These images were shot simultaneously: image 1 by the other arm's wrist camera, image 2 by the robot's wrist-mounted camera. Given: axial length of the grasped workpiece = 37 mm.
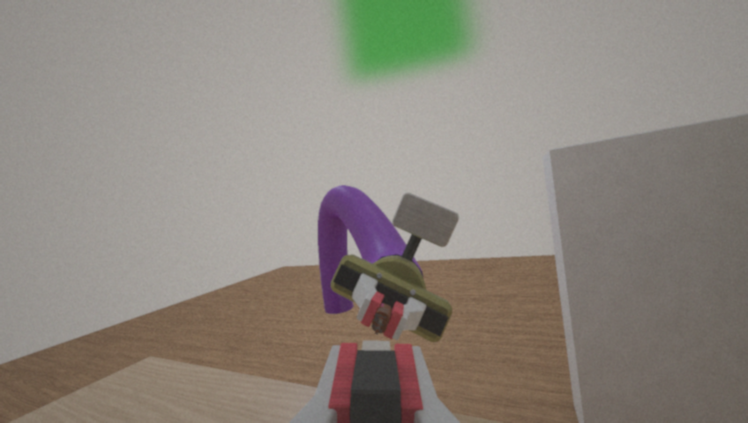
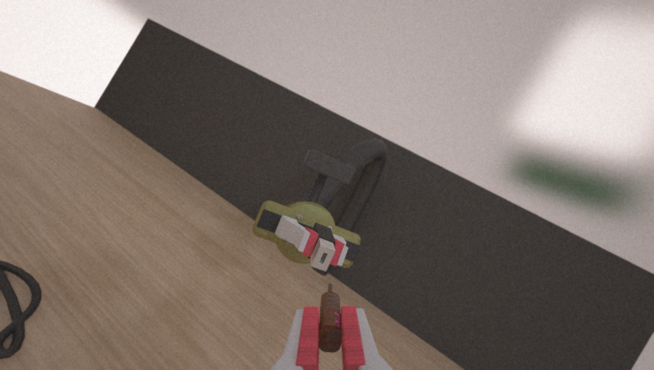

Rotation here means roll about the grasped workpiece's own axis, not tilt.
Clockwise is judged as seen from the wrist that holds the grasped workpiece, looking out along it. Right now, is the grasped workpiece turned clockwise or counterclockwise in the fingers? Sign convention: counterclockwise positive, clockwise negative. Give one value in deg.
-6
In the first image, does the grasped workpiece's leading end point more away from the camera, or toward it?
Toward
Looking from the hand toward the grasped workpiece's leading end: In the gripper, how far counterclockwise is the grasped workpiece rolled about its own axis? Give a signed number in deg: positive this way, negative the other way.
-6
